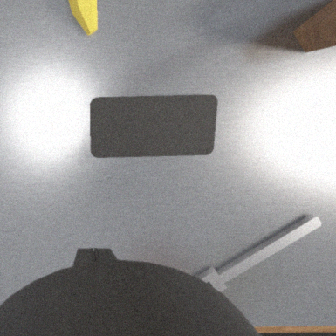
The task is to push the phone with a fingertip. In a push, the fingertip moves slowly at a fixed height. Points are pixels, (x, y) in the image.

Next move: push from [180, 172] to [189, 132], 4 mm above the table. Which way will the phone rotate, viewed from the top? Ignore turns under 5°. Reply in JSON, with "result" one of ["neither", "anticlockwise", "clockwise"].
{"result": "anticlockwise"}
